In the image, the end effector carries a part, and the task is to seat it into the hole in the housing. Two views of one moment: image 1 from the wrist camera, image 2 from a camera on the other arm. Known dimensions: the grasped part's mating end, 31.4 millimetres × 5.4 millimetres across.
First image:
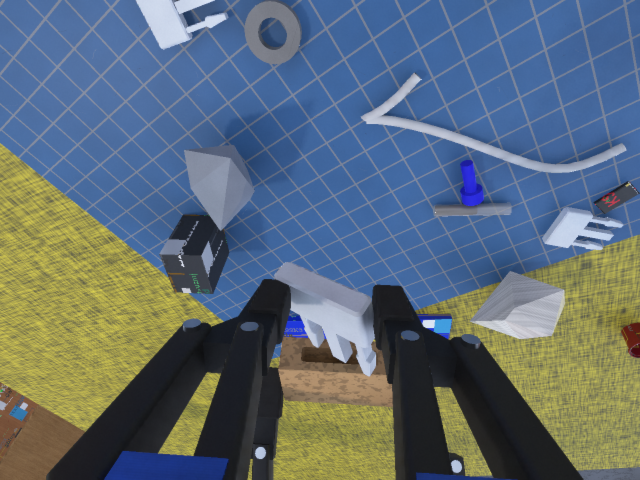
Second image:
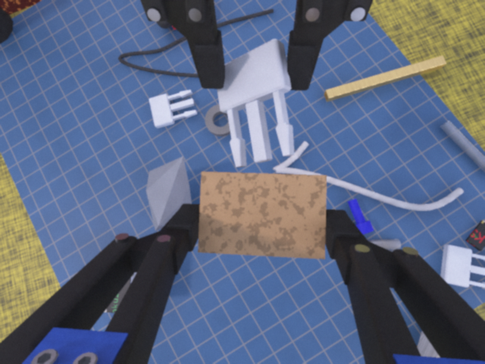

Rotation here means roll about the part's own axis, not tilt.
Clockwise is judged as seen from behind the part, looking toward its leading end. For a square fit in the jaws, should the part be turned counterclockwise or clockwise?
counterclockwise

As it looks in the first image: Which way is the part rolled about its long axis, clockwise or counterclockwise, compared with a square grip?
clockwise

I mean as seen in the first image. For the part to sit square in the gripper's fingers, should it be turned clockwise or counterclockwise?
counterclockwise

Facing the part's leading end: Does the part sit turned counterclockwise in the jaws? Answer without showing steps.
yes
